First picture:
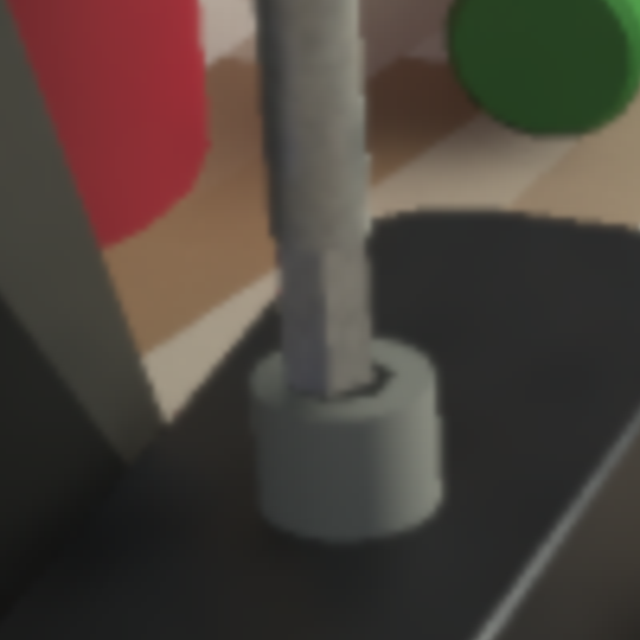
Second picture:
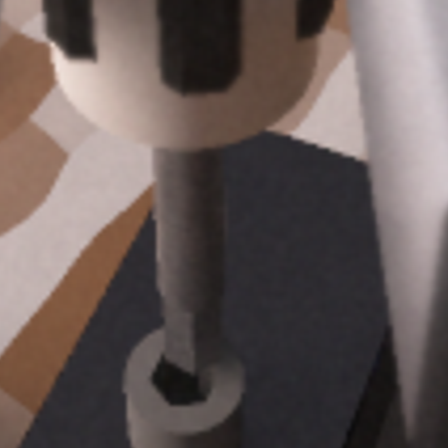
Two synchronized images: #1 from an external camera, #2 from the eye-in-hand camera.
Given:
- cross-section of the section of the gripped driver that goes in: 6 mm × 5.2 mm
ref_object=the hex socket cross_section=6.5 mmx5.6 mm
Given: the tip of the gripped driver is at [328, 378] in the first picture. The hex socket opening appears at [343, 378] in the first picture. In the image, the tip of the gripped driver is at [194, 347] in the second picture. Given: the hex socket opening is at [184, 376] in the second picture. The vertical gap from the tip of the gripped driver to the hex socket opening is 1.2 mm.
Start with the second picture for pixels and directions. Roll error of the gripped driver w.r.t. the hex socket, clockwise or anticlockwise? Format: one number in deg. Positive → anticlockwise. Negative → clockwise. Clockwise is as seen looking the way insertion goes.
24
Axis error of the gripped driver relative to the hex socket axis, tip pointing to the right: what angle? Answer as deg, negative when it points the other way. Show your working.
Tip at [194, 347]
30 mm back along its center line: [187, 135]
If it were straight, that would be at [187, 133]
The difference has a component of 0.0 px to the right
At about 12.21 px/mm, that's 0.0 / 12.21 = 0.0 mm
Its upper end leans asin(0.0 / 30) = 0° that way
So: 0
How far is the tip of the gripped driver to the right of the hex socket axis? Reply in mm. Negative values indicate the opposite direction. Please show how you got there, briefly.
Tip at [194, 347], hex socket at [184, 376]
Gap along the axis ≈ 1.2 mm
Pushed straight in, it lands at [194, 354]
Its miss has a component of 10.7 px to the right
Scale that way ≈ 10.7 px/mm
Offset = 10.7 / 10.7 = 1.0 mm
So: 1.0
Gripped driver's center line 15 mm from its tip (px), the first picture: [314, 153]
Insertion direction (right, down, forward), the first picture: [-0.03, 0.86, 0.51]
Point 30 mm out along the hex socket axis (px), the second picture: [176, 165]
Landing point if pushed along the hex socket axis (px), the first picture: [329, 395]
